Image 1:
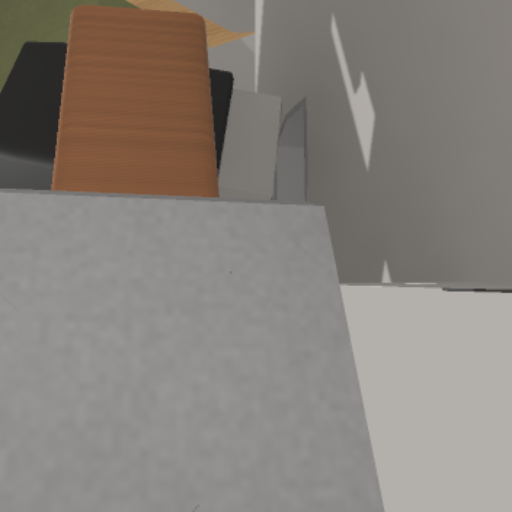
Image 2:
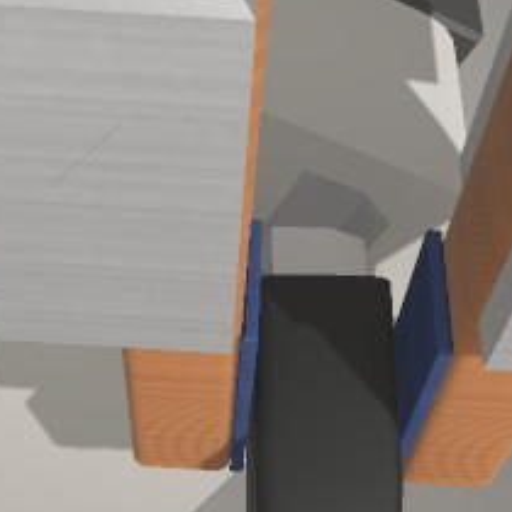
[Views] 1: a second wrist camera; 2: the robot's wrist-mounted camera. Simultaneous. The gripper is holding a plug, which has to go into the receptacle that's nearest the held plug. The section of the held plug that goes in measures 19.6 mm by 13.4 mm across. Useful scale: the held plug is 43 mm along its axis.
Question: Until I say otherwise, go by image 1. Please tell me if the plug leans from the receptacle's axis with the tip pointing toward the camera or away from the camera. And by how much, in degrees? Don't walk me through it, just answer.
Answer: 9° toward
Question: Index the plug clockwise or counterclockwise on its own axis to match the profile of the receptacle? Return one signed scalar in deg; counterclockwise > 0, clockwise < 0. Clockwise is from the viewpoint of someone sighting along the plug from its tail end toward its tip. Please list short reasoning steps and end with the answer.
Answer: Across its tip, its midline runs from (264, 219) to (274, 123)
Matched to the receptacle, that would run from (259, 226) to (278, 112)
So it's rolled about 23° counterclockwise
=> -23
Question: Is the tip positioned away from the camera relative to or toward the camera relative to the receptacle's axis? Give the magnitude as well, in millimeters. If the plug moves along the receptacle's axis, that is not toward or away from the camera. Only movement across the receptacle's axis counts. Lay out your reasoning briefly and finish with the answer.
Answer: Image 1: tip at (269, 168), receptacle at (289, 177)
Image 2: tip at (311, 261), receptacle at (315, 239)
Let g be the gap along the axis, d the offset away from image 1's camera, and s the offset downward in image 1
s ≈ -1.3 mm
In image 1 it looks 3.4 mm out along the axis: 0.95 g + 0.32 d = 3.4
In image 2 it looks -0.6 mm across the axis (right is positive): 0.74 d + 0.67 s = -0.6
Solving: g = 3.5 mm, d = 0.4 mm
=> 0.4 mm away
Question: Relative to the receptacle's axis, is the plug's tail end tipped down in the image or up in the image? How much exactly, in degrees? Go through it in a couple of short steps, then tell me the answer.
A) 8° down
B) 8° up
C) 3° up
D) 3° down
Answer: Tip at (269, 168)
30 mm back along its center line: (91, 135)
If it were straight, that would be at (84, 159)
The difference has a component of 25.2 px up in the image
At about 6.14 px/mm, that's 25.2 / 6.14 = 4.1 mm
Its tail end leans asin(4.1 / 30) = 8° that way, so its tip points down in the image
=> B
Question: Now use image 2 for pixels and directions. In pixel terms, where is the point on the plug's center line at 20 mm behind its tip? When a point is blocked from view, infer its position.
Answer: (315, 386)
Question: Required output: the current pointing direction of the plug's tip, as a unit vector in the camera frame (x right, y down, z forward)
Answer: [0.01, -0.95, 0.31]
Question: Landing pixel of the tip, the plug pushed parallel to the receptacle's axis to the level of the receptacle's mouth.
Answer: (311, 244)
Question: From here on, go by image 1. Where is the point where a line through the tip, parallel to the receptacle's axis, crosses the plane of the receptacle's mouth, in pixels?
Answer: (289, 169)
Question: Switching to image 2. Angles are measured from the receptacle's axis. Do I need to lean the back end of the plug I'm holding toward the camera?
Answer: Yes.
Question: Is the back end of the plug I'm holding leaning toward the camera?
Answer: No.
